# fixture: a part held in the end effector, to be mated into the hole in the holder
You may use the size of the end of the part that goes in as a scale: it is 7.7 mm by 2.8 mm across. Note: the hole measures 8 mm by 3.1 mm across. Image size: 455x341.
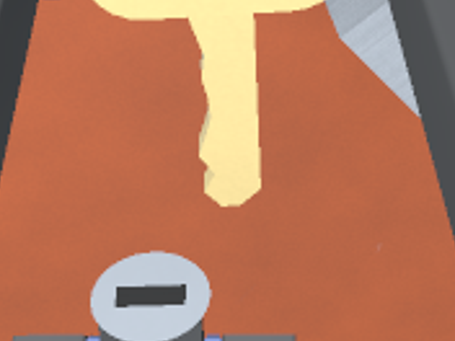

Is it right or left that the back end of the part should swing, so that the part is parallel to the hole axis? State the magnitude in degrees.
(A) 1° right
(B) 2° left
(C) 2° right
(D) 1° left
C
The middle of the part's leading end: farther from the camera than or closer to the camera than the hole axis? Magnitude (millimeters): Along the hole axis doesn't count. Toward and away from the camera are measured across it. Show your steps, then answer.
Tip at (230, 196), hole at (150, 295)
Gap along the axis ≈ 0.4 mm
Pushed straight in, it lands at (230, 199)
Its miss has a component of 90.5 px farther from the camera
Scale that way ≈ 5.95 px/mm
Offset = 90.5 / 5.95 = 15.2 mm
=> Farther, 15.2 mm
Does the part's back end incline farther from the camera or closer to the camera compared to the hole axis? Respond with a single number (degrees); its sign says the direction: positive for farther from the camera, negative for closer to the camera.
-10
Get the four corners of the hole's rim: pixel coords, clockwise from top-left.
(116, 287), (185, 284), (185, 305), (114, 307)
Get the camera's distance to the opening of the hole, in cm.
13.4 cm
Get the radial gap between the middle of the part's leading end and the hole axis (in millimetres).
18.3 mm
